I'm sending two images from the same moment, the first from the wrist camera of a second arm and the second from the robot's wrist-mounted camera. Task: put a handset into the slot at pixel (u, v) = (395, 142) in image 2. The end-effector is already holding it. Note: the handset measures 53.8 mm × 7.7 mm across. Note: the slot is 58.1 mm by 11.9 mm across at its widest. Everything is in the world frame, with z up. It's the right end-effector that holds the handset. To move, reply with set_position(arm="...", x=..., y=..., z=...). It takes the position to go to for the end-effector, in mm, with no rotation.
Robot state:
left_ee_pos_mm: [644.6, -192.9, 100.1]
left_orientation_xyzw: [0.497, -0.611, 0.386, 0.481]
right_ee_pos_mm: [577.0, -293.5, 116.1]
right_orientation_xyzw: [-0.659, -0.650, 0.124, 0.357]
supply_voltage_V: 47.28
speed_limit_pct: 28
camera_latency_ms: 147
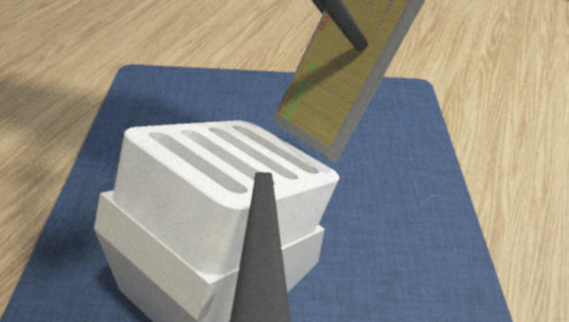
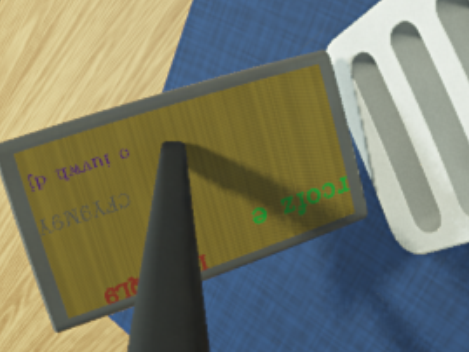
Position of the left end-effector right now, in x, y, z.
[644.6, -192.9, 100.1]

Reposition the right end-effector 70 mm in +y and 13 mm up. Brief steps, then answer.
Now at [577.0, -293.5, 116.1]
Move by [0.0, 70.0, 13.0]
x: 577.0 + 0.0 = 577.0
y: -293.5 + 70.0 = -223.5
z: 116.1 + 13.0 = 129.1
=> set_position(arm="right", x=577.0, y=-223.5, z=129.1)
